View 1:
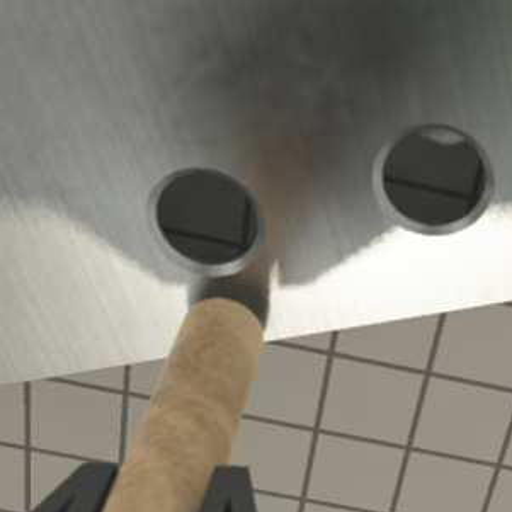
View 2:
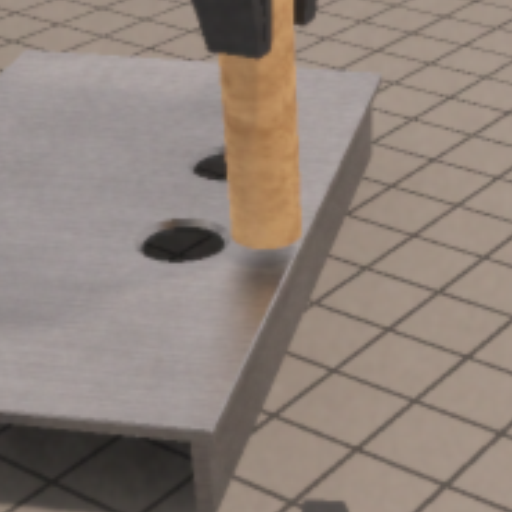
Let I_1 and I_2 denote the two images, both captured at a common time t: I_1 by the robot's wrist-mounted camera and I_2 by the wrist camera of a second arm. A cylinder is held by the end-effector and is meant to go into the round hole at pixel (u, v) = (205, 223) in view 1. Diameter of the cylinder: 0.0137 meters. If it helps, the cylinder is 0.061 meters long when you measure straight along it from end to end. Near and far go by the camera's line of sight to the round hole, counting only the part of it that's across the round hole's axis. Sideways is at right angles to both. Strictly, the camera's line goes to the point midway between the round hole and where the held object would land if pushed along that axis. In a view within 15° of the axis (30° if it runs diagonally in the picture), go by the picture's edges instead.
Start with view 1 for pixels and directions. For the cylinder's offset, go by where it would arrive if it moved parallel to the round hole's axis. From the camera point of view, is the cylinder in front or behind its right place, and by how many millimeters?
Behind, 15.8 mm
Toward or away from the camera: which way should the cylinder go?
Toward the camera
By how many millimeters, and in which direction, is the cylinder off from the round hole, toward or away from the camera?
15.8 mm away from the camera
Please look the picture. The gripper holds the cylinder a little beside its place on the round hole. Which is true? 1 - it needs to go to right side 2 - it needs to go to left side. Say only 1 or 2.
2
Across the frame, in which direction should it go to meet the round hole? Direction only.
left
